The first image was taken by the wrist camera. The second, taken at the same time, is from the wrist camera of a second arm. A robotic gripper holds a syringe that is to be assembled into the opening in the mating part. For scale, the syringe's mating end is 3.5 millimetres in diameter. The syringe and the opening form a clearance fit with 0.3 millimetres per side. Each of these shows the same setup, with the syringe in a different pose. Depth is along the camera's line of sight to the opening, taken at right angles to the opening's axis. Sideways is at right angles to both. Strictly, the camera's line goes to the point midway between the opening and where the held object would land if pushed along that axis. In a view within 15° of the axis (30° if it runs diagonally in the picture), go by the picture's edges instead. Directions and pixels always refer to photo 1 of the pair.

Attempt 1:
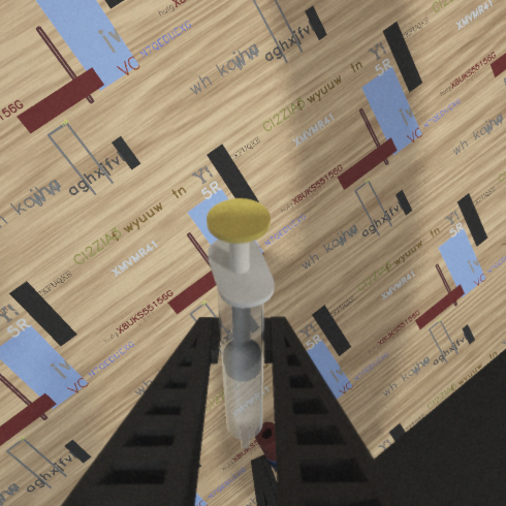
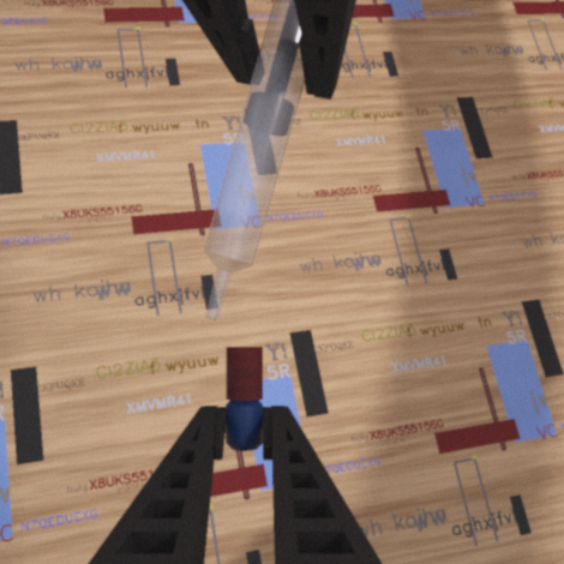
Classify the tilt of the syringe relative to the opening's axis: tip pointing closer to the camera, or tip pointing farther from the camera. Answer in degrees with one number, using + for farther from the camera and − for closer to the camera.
+8

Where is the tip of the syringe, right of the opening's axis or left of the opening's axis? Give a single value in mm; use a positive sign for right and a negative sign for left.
-8.3

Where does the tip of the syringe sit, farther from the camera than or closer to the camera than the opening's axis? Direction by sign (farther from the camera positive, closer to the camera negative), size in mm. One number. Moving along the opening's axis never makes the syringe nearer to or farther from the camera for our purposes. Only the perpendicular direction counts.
-3.3

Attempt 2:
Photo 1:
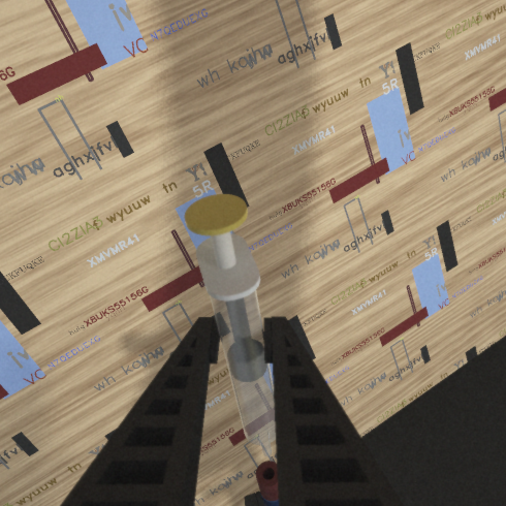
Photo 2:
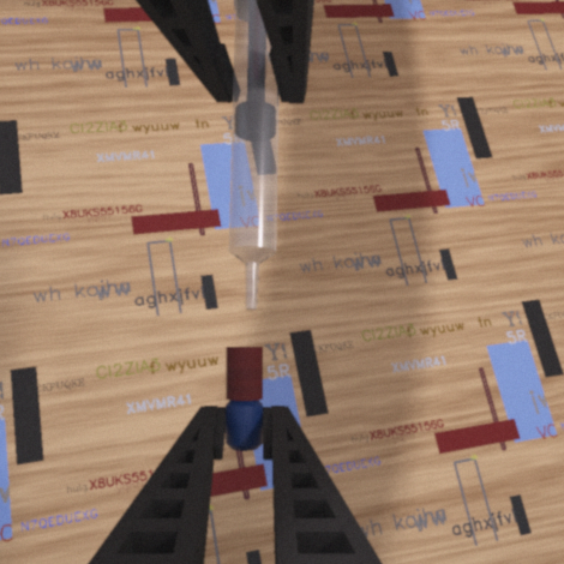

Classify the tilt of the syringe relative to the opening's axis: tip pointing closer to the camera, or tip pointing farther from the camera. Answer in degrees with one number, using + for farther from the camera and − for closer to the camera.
-5

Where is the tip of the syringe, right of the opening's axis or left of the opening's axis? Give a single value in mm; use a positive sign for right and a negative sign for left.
+1.4

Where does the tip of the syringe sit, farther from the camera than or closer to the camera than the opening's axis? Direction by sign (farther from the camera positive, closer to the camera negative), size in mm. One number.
+2.8

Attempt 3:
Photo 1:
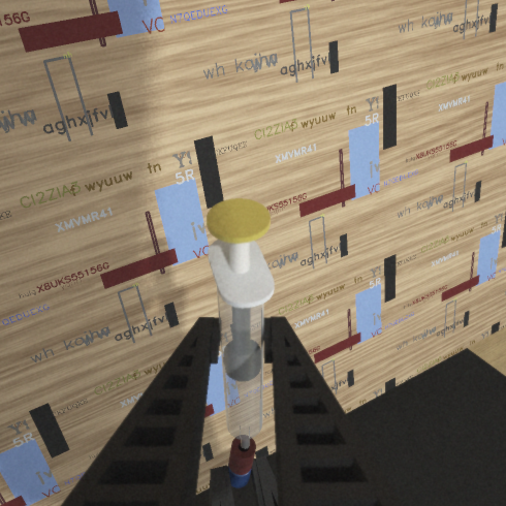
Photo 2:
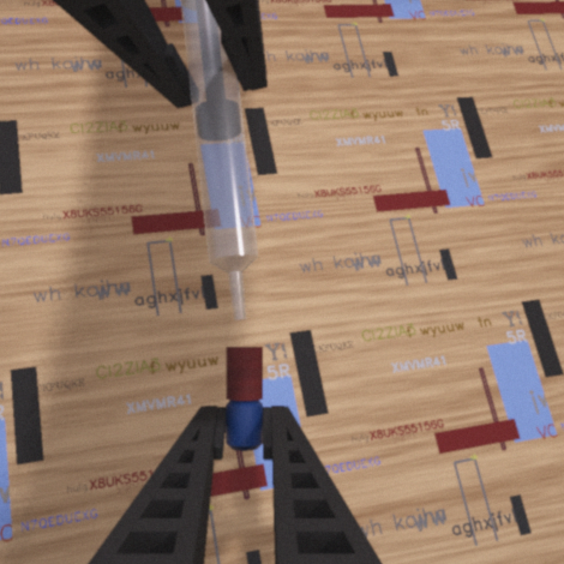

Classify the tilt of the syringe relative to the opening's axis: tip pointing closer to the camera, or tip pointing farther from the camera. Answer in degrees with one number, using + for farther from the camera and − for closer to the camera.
+1

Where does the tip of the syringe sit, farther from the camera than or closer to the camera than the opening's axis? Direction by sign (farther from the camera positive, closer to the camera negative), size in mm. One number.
-2.9

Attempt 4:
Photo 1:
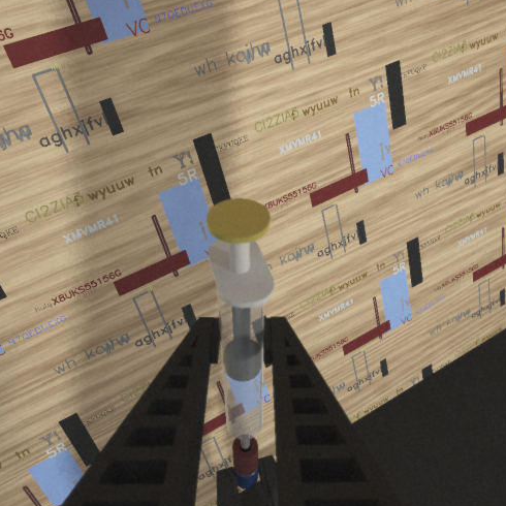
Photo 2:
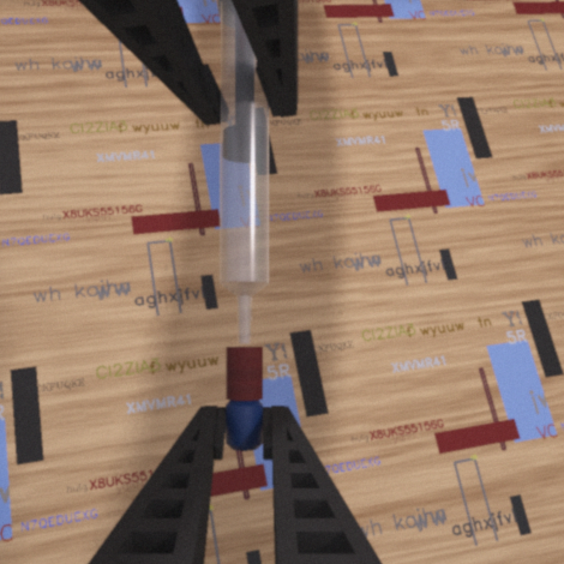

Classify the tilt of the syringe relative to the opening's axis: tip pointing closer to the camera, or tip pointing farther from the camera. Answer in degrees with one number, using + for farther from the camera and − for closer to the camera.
0

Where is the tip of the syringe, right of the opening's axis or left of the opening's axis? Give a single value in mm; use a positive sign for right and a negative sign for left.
0.0

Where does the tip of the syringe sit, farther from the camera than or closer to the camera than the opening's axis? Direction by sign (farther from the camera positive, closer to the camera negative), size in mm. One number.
0.0

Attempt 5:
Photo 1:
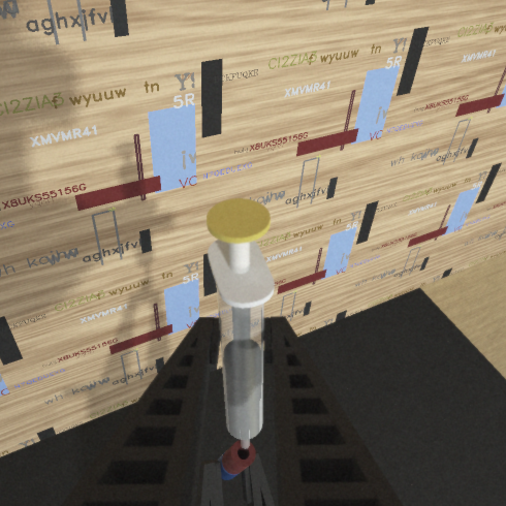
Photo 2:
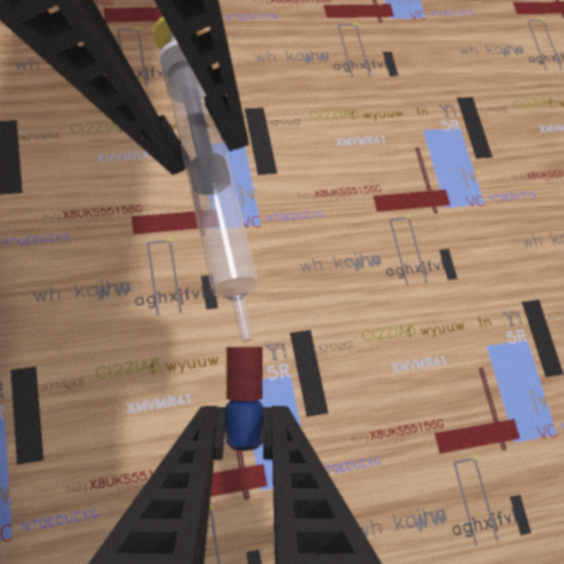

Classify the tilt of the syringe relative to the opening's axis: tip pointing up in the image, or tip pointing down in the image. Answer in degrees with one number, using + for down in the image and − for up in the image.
+14

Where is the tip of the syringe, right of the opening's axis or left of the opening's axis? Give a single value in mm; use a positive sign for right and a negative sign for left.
+0.1

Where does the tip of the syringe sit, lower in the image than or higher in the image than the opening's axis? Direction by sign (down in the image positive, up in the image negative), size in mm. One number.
-2.2
